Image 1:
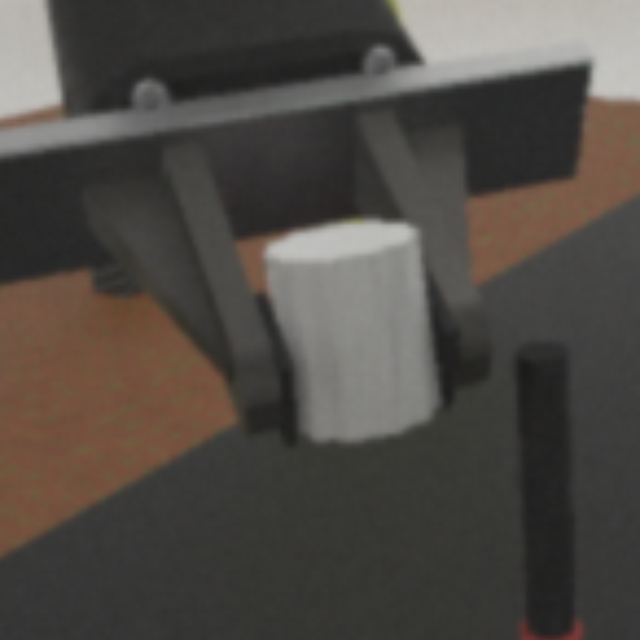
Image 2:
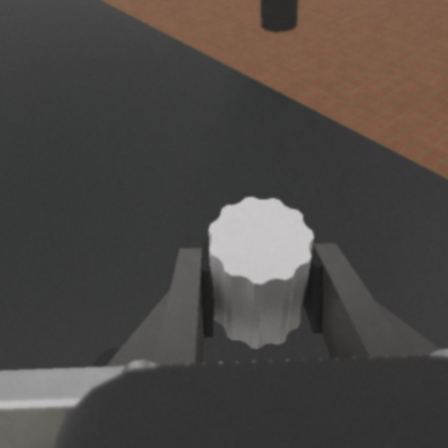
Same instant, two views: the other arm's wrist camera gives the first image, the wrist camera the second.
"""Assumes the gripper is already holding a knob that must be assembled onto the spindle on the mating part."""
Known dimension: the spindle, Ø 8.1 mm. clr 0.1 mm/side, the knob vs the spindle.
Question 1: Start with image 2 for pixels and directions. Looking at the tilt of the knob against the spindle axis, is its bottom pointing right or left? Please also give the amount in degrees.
Left, 1 degree
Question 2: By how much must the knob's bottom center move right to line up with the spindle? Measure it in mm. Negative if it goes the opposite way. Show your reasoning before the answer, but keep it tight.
Bottom at [257, 303], spindle at [112, 367]
Gap along the axis ≈ 1.0 mm
Pushed straight on, it lands at [257, 306]
Its miss has a component of 153.8 px right
Scale that way ≈ 4.81 px/mm
Offset = 153.8 / 4.81 = 32.0 mm
Answer: -32.0
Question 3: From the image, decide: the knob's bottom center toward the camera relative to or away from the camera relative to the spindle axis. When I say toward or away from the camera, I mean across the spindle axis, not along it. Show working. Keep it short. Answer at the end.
Image 2: bottom at [257, 303], spindle at [112, 367]
Image 1: bottom at [366, 412], spindle at [542, 350]
Let g be the gap along the axis, d the offset away from image 2's camera, and s the offset to the right in image 2
s ≈ 32.0 mm
In image 2 it looks -2.5 mm out along the axis: 0.52 g + 0.82 d - 0.24 s = -2.5
In image 1 it looks -7.4 mm out along the axis: 0.93 g - 0.31 d - 0.21 s = -7.4
Solving: g = 1.1 mm, d = 5.6 mm
Answer: Away
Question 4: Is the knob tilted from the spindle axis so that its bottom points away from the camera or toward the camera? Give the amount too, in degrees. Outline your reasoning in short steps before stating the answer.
If it were straight, the knob would be seen about 34° from end-on
It's seen about 30° from end-on
Its top leans 34 - 30 = 4° toward the camera, so its bottom points away from the camera
Answer: Away, 4 degrees
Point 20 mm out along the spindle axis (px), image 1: [537, 220]
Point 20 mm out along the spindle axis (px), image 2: [90, 308]
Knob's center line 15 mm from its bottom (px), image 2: [259, 263]
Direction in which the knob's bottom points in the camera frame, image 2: [0.03, 0.77, 0.63]
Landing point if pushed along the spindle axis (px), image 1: [366, 419]
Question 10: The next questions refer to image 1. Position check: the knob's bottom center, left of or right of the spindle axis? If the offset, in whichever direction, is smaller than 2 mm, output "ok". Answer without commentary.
Left
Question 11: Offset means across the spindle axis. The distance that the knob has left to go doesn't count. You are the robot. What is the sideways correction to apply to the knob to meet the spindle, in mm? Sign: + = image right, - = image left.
+25.0 mm
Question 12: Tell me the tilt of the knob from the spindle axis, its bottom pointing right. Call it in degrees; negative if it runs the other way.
4
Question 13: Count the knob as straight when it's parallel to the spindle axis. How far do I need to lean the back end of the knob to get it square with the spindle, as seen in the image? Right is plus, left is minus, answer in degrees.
4°
